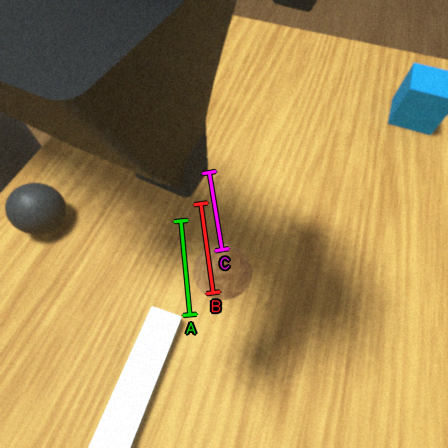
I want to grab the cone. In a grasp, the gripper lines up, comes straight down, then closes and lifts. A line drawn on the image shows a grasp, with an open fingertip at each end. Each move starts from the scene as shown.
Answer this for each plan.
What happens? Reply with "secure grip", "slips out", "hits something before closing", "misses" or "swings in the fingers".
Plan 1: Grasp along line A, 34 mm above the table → misses
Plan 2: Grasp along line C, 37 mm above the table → hits something before closing
